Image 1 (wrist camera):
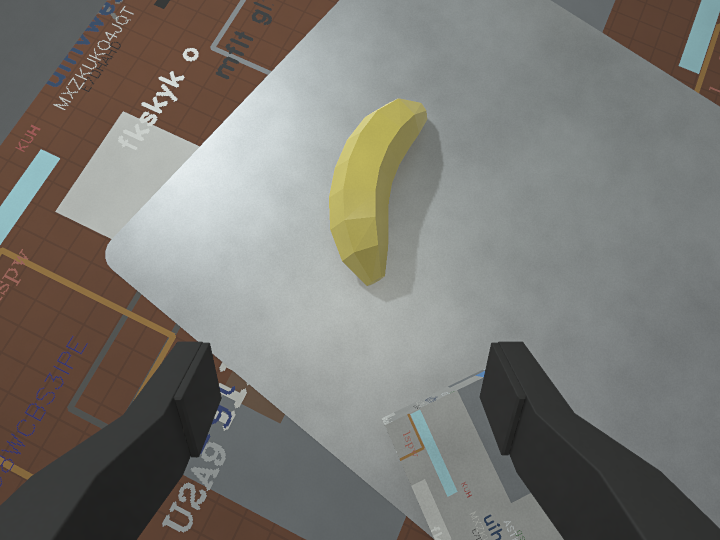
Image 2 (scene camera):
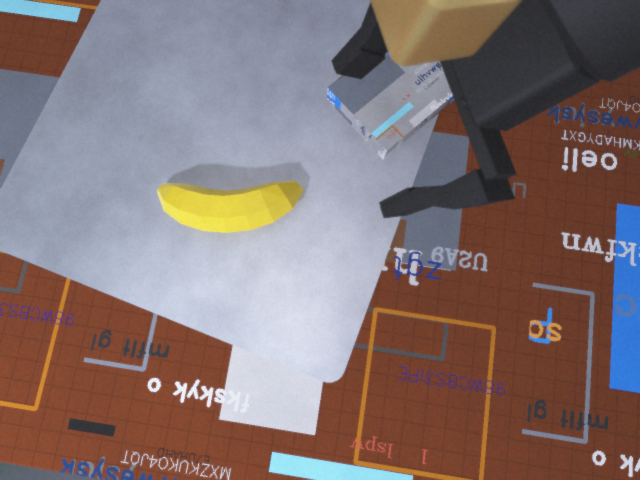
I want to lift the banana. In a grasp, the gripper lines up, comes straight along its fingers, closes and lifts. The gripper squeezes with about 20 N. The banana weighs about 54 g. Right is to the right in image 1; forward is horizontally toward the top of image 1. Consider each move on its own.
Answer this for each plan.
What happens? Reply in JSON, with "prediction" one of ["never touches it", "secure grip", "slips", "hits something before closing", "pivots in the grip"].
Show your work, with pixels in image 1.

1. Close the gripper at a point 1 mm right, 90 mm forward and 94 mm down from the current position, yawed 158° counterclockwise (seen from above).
Open fingertips: (291, 174) and (416, 222)
Their height above the table: 3 mm
Way in: a finger hits the table at (436, 212).
Answer: {"prediction": "hits something before closing"}

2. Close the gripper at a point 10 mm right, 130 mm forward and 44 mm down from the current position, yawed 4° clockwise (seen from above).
Open fingertips: (292, 68) and (457, 80)
Their height above the table: 53 mm
Way in: clear.
Between the pads: nothing. They close 29 mm to the side of it.
Answer: {"prediction": "never touches it"}

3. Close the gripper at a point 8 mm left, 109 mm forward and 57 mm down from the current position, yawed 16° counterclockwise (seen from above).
Open fingertips: (258, 151) and (410, 112)
Their height above the table: 39 mm
Way in: clear.
Between the pads: nothing. They close 6 mm short of it.
Answer: {"prediction": "never touches it"}
